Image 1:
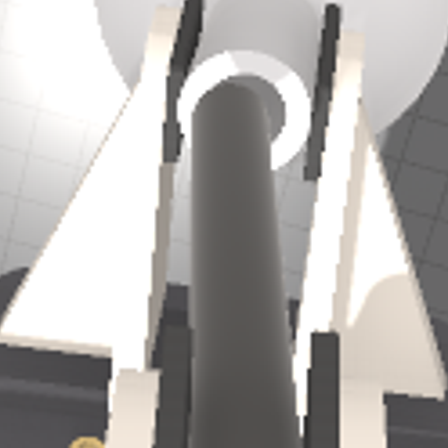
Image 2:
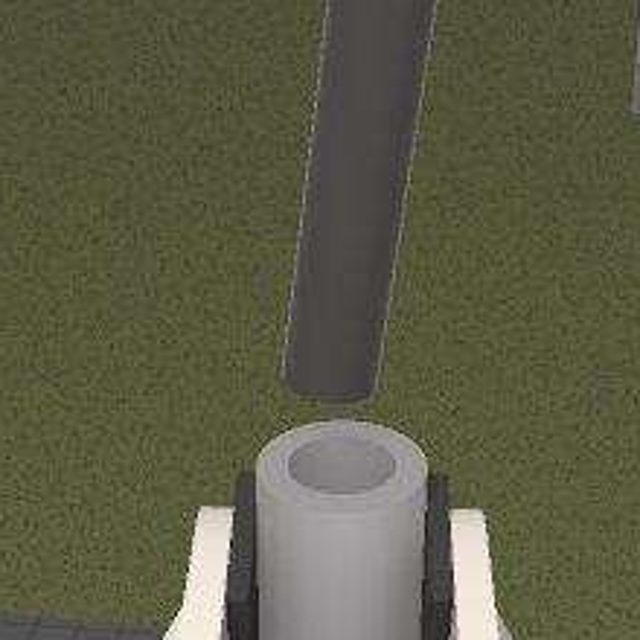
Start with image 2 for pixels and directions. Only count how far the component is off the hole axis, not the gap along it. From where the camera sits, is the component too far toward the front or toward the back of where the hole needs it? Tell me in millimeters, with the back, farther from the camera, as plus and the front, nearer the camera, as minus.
+2.1 mm
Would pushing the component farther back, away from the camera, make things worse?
Yes
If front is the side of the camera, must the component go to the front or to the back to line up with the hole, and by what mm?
To the front, 2.1 mm.
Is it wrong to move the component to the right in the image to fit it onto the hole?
No
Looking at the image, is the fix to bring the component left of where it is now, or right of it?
The fix is to bring it right.
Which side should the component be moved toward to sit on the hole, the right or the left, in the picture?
right
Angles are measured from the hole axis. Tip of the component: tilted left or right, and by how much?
Left by 7°
